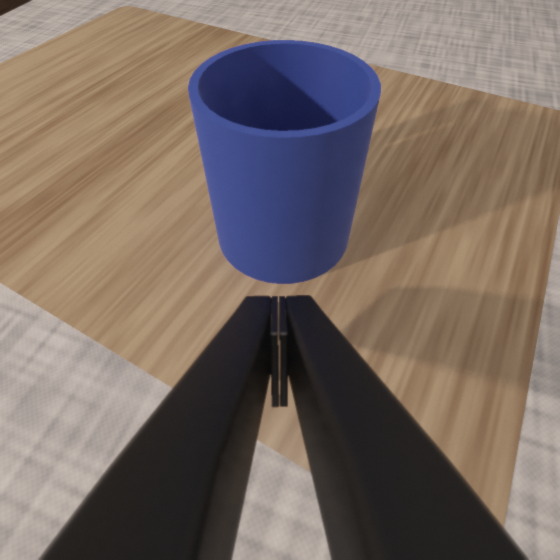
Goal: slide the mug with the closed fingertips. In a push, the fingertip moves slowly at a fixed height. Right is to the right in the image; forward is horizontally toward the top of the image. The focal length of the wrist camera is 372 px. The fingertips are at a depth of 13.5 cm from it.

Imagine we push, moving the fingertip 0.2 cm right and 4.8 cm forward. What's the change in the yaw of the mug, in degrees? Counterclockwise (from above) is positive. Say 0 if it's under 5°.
0
